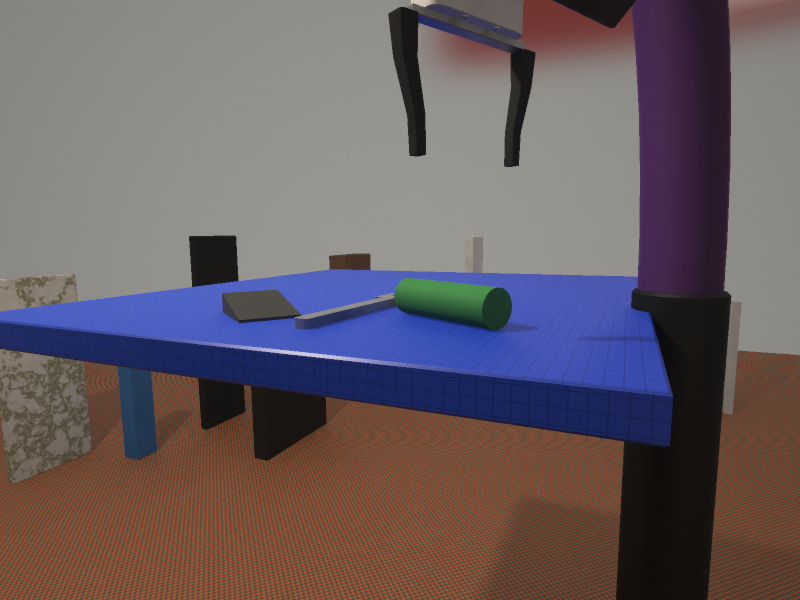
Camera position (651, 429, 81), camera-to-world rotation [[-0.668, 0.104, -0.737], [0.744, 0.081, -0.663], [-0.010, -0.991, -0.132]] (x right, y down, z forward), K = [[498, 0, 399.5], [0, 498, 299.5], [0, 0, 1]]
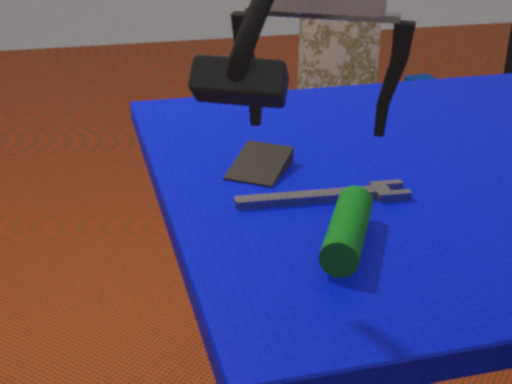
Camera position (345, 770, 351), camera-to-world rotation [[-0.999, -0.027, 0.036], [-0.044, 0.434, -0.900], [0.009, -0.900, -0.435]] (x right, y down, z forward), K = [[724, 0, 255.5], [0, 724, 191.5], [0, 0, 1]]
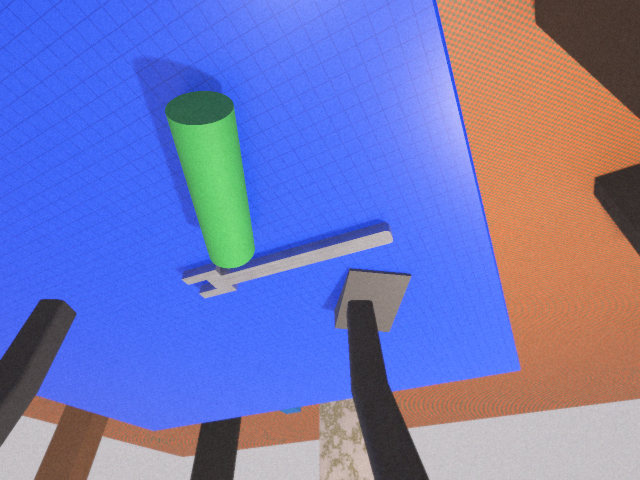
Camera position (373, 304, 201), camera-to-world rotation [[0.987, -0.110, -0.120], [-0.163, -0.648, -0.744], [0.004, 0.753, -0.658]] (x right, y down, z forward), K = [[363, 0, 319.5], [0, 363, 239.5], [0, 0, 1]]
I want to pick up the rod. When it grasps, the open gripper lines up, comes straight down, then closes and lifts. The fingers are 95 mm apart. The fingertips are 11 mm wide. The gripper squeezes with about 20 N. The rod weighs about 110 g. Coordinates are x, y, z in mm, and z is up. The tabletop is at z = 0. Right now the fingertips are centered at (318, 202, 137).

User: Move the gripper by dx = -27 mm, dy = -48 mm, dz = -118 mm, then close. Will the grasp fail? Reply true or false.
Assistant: false

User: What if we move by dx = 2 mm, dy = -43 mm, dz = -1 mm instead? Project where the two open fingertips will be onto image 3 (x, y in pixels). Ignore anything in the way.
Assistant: (143, 356) and (363, 356)

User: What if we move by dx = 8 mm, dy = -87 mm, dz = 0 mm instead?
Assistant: (198, 391) and (380, 391)

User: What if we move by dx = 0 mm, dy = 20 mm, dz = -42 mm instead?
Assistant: (84, 183) and (335, 185)

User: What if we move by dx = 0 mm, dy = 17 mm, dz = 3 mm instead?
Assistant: (29, 289) and (341, 290)

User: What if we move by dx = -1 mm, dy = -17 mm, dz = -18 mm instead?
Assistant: (117, 290) and (347, 290)

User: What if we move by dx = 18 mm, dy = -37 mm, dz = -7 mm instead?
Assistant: (174, 334) and (397, 335)
